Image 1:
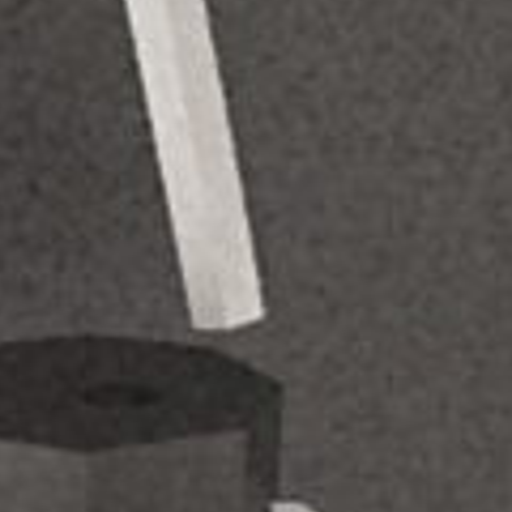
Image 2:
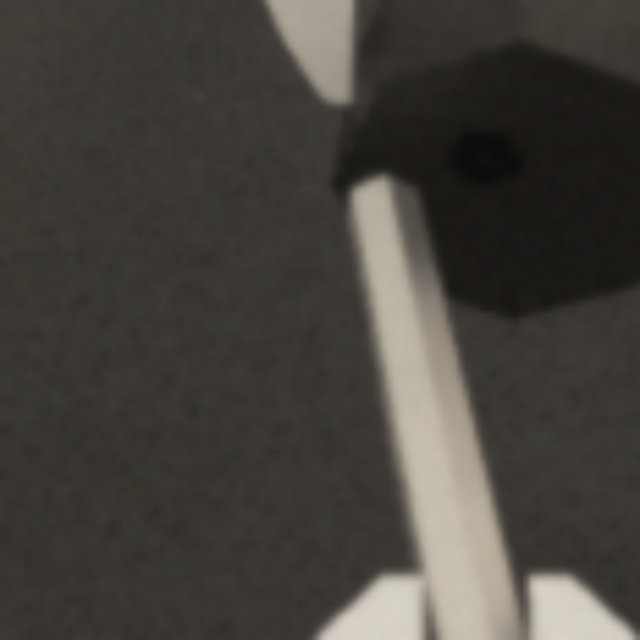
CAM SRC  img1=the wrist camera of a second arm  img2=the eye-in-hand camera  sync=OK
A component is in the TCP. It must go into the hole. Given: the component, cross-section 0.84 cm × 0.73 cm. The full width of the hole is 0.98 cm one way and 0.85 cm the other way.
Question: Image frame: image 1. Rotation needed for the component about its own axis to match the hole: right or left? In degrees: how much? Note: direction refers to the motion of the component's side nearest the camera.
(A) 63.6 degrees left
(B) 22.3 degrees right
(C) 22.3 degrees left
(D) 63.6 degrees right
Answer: C
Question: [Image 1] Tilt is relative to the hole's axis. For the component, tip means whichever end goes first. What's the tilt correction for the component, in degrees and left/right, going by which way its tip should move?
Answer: 12.1° left
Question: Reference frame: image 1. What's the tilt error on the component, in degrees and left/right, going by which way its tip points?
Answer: 12.1° right
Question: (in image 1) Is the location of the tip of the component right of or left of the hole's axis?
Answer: Right
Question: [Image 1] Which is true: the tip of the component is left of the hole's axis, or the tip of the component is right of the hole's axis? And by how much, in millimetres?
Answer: Right, 11 mm
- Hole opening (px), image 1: (121, 396)
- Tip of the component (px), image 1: (228, 317)
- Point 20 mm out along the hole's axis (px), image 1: (122, 211)
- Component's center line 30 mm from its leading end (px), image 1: (173, 37)
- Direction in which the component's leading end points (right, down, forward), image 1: [0.21, 0.94, 0.26]
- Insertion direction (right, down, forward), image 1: [0.00, 0.97, 0.26]
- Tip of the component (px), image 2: (382, 204)
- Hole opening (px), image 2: (485, 158)
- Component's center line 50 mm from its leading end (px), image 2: (457, 555)
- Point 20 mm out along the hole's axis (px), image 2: (480, 273)
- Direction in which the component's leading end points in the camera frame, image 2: [-0.19, -0.72, 0.67]
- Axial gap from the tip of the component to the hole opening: 9 mm
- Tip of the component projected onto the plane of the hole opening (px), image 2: (388, 156)
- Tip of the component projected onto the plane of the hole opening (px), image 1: (226, 395)
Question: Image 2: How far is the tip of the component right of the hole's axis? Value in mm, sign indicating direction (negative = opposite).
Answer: -11
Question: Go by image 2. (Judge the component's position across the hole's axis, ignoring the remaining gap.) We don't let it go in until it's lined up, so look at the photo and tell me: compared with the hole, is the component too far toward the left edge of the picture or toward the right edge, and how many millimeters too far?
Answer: Toward the left edge, 11 mm
